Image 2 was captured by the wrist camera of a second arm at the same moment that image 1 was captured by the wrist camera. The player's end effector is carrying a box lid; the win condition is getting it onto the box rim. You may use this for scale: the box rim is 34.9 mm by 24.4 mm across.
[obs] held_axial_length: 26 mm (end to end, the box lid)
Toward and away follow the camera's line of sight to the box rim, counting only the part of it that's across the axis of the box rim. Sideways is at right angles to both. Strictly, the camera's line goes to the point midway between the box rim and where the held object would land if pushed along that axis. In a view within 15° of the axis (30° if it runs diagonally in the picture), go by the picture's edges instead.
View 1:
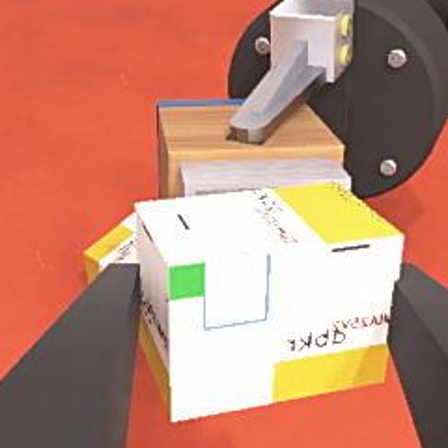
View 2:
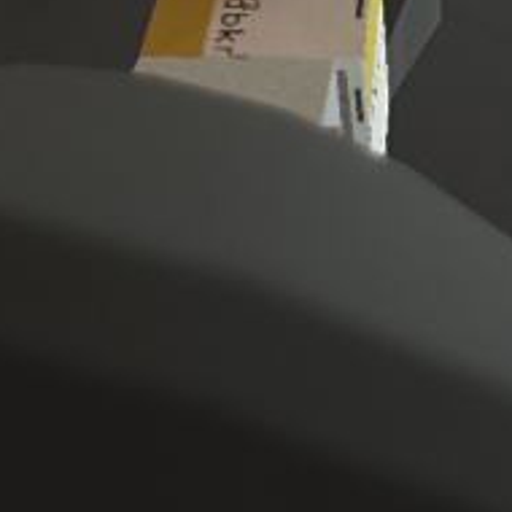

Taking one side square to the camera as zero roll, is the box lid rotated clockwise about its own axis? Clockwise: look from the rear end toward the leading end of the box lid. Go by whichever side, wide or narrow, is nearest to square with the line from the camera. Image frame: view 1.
yes
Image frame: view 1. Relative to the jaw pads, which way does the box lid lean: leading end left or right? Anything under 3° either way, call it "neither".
left
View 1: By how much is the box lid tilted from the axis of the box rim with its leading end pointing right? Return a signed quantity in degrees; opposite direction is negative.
-9
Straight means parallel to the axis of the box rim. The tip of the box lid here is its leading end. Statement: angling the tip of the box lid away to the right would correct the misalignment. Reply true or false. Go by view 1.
true
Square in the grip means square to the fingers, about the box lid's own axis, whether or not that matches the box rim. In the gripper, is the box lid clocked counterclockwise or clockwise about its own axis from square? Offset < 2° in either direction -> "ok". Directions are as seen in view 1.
ok
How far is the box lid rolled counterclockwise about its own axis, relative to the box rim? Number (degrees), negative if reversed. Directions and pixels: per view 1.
0
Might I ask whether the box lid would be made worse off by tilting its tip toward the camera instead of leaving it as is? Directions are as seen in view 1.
Yes
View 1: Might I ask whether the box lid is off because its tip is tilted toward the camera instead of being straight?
Yes
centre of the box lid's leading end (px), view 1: (237, 261)
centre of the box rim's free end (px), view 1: (266, 235)
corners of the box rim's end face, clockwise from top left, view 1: (184, 184), (351, 178), (341, 281), (185, 289)
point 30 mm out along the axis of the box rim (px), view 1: (297, 304)
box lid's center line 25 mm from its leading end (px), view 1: (284, 325)
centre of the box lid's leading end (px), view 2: (270, 149)
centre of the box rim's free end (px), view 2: (253, 161)
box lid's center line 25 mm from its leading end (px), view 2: (291, 26)
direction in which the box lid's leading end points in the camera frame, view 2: [-0.11, 0.79, -0.60]
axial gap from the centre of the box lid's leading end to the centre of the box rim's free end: 10.8 mm
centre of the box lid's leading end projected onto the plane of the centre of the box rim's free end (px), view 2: (256, 202)
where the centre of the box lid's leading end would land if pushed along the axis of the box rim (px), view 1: (229, 239)
